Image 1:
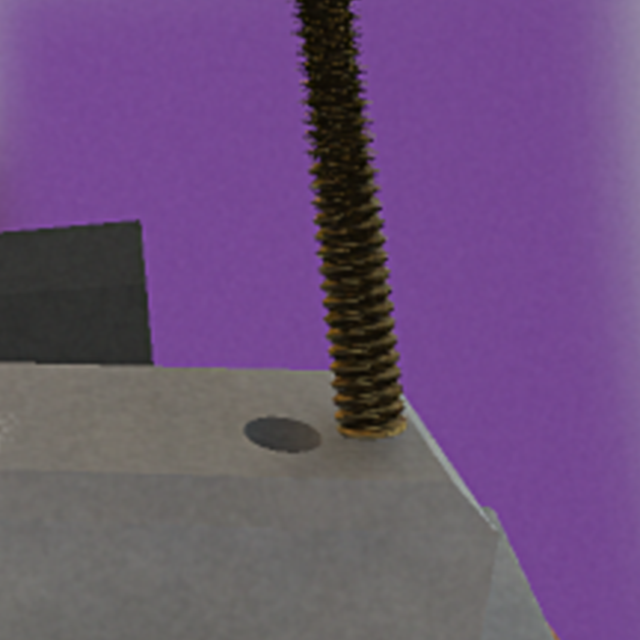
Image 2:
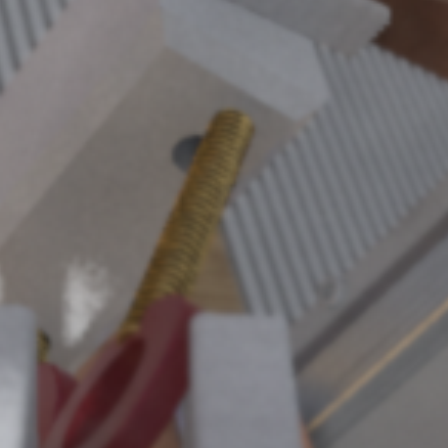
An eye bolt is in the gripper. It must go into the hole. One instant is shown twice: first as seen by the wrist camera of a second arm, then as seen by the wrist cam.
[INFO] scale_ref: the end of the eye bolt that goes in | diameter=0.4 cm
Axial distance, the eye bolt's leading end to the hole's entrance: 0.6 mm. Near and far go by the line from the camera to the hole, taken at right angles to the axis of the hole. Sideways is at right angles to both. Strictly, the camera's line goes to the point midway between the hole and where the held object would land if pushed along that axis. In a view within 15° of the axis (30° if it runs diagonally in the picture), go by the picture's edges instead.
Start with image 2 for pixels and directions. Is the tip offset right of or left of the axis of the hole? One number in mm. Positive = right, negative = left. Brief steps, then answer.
Tip at [233, 125], hole at [195, 155]
Gap along the axis ≈ 0.6 mm
Pushed straight in, it lands at [232, 121]
Its miss has a component of 39.0 px right
Scale that way ≈ 11.28 px/mm
Offset = 39.0 / 11.28 = 3.5 mm
Answer: +3.5
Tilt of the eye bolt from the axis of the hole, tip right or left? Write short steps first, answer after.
Tip at [233, 125]
30 mm back along its center line: [136, 358]
If it were straight, that would be at [255, 371]
The difference has a component of 117.9 px left
At about 14.24 px/mm, that's 117.9 / 14.24 = 8.3 mm
Its rear end leans asin(8.3 / 30) = 16° that way, so its tip points right
Answer: right
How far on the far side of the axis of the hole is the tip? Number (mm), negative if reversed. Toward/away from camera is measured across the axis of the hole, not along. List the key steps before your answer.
Image 2: tip at [233, 125], hole at [195, 155]
Image 1: tip at [371, 430], hole at [282, 434]
Let g be the gap along the axis, d the offset away from image 2's camera, and s the offset to the right in image 2
s ≈ 3.5 mm
In image 2 it looks -2.5 mm out along the axis: 0.59 g + 0.8 d - 0.02 s = -2.5
In image 1 it looks 0.9 mm out along the axis: 0.89 g - 0.37 d - 0.26 s = 0.9
Solving: g = 0.6 mm, d = -3.5 mm
Answer: -3.5
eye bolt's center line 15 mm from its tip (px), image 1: [343, 173]
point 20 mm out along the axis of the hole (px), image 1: [320, 100]
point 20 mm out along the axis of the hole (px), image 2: [203, 307]
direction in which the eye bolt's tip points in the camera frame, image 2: [0.35, -0.52, 0.78]
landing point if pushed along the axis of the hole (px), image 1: [370, 440]
